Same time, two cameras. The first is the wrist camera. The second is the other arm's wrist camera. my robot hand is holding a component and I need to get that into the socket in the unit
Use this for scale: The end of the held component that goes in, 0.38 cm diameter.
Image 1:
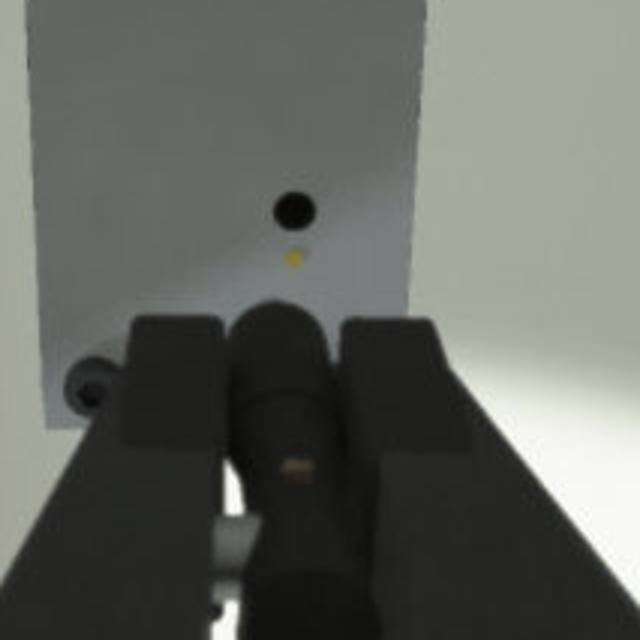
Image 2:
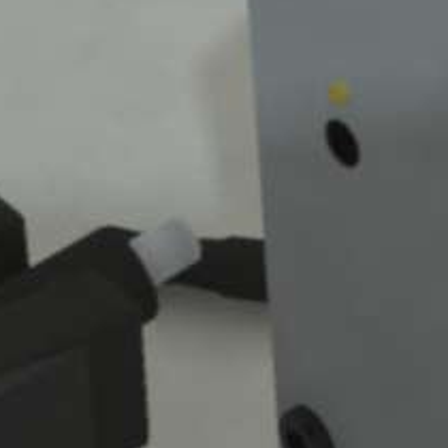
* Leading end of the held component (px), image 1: [272, 317]
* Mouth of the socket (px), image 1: [294, 211]
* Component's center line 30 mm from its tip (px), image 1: [300, 566]
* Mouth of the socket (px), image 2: [342, 143]
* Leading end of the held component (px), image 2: [186, 237]
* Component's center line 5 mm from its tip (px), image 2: [132, 269]
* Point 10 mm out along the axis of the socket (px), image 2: [246, 192]
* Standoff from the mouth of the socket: 18 mm
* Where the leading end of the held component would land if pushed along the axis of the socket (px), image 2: [366, 145]
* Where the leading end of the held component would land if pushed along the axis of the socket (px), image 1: [263, 223]

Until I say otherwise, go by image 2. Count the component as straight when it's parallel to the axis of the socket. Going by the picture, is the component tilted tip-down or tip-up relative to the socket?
tip-up

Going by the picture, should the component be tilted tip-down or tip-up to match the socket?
tip-down

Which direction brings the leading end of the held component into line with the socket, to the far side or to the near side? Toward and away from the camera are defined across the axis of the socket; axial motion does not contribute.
Far side

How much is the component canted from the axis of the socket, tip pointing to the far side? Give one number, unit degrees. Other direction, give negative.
-3
